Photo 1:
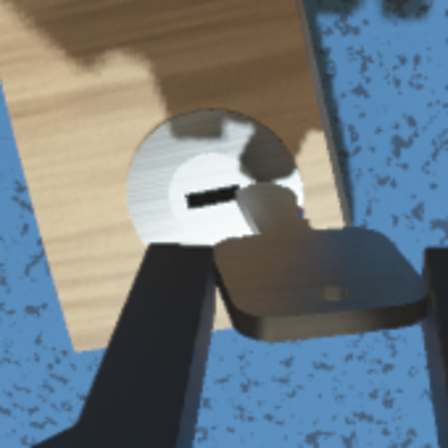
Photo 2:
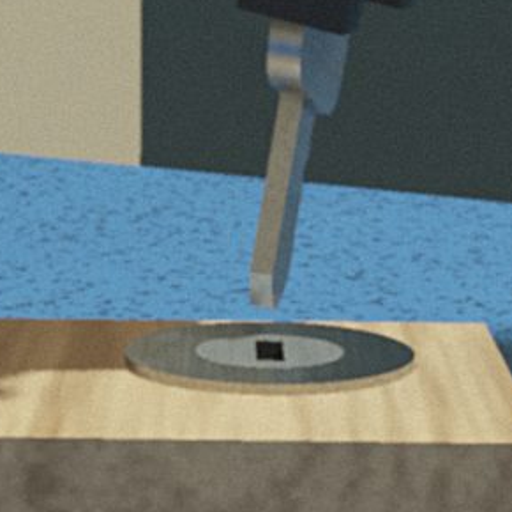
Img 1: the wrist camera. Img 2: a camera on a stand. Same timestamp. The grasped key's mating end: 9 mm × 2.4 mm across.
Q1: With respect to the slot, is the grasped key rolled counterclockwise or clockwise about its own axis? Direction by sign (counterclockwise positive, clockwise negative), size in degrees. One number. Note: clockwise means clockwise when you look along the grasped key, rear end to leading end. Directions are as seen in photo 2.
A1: -13
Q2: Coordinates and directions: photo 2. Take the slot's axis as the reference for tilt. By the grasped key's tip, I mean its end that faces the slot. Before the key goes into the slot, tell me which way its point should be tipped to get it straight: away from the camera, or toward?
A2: Away
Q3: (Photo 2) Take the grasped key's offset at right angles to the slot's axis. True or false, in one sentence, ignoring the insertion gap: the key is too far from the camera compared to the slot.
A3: True, it is too far from the camera.
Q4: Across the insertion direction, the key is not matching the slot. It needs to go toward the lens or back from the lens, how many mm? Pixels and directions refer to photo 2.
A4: Toward the lens, 8 mm.
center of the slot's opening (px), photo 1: (213, 197)
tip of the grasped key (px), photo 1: (260, 189)
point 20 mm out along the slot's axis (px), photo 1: (198, 232)
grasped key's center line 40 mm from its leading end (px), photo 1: (327, 298)
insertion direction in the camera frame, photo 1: [0.01, -0.05, 1.00]
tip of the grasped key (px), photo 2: (263, 306)
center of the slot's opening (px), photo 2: (269, 351)
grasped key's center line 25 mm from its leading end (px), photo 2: (305, 70)
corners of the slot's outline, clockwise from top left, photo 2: (254, 340), (282, 341), (284, 361), (255, 361)
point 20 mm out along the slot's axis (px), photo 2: (273, 153)
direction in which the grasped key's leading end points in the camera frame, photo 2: [-0.17, 0.98, 0.00]
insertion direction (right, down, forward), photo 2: [0.00, 0.97, 0.24]
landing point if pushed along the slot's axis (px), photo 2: (263, 333)
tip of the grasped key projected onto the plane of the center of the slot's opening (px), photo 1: (261, 184)
